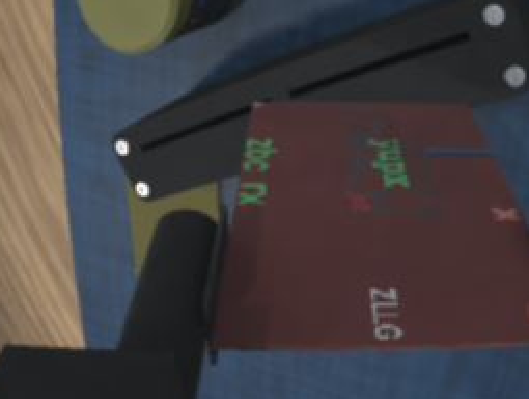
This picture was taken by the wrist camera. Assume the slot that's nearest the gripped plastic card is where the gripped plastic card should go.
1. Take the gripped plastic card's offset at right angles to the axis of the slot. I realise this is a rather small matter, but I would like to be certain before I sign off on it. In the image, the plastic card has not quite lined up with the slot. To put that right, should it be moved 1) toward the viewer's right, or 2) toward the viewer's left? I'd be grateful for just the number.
2
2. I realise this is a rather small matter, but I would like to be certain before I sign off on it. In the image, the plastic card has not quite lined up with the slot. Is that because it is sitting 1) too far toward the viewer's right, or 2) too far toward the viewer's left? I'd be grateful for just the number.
1
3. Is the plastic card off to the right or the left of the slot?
It's off to the right.
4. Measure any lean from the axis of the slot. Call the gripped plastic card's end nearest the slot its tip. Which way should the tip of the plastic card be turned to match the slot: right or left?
Right
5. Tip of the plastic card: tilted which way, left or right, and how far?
23° to the left
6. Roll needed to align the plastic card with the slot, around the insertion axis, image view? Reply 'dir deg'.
ccw 26
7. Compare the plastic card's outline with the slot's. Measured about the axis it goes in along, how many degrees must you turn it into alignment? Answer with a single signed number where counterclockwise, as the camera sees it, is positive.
+26 degrees
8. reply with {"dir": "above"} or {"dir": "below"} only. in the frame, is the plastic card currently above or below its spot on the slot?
{"dir": "below"}
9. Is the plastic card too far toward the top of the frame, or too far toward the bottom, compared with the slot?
Too far toward the bottom
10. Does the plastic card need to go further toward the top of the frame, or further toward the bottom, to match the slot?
Further toward the top
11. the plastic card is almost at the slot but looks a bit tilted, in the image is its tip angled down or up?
its tip is angled up.
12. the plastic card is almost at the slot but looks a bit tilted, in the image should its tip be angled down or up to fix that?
its tip should be angled down.
